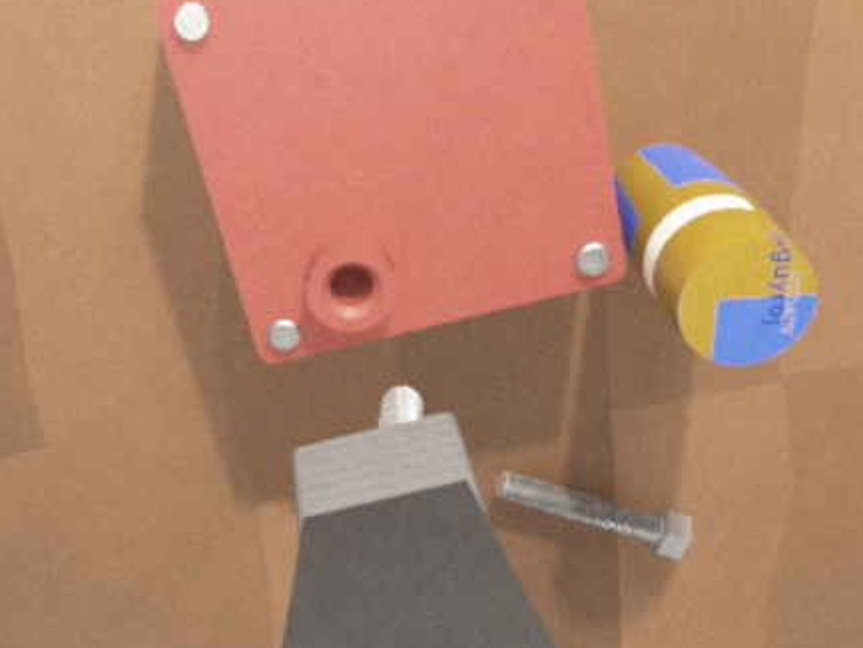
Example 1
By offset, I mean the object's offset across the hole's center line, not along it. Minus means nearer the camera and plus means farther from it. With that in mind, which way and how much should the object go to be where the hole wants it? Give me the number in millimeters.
-2.6 mm
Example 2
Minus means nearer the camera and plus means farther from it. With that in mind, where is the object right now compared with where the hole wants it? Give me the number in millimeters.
+2.6 mm
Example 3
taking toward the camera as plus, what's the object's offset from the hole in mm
-2.6 mm
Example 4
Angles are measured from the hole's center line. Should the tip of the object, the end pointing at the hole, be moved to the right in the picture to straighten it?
No
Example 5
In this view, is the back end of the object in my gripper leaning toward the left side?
Yes
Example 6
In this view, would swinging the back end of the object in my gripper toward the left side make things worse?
Yes
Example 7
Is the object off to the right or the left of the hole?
It's off to the right.
